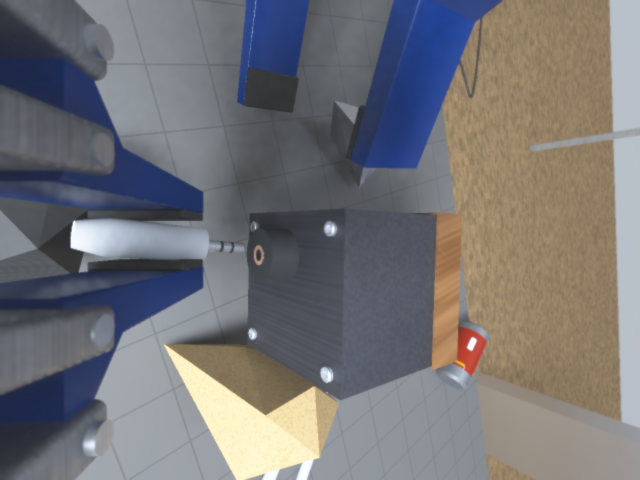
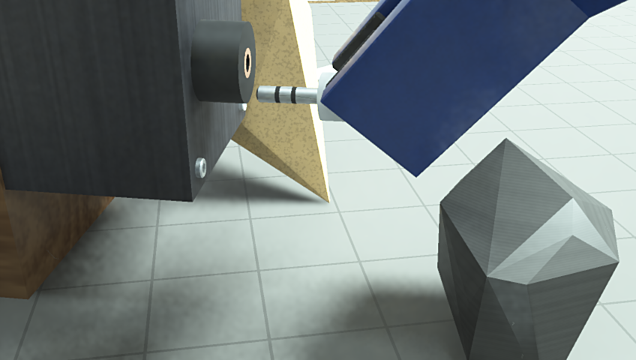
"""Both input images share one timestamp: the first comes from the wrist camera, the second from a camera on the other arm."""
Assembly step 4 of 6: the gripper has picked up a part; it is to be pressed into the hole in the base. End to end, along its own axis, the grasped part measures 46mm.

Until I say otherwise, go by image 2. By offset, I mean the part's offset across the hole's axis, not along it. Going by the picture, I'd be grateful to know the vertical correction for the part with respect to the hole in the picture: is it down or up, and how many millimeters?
Up, 6 mm
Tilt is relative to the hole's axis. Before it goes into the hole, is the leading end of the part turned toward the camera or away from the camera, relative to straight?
away
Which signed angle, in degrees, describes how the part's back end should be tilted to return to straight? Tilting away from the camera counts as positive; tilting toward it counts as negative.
+6°
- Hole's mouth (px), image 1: [258, 255]
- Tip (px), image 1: [243, 248]
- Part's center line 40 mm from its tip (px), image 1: [102, 236]
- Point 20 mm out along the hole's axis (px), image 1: [195, 257]
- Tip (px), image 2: [257, 93]
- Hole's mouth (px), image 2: [247, 63]
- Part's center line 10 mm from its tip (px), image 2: [303, 95]
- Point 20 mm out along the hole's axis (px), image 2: [341, 67]
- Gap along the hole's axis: 2 mm
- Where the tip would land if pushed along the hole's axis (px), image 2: [246, 93]
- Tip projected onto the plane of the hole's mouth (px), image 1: [250, 248]
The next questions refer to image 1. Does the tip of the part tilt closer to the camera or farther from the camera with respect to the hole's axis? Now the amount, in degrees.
Farther, 3°
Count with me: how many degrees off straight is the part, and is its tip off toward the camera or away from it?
3 degrees, away from the camera.
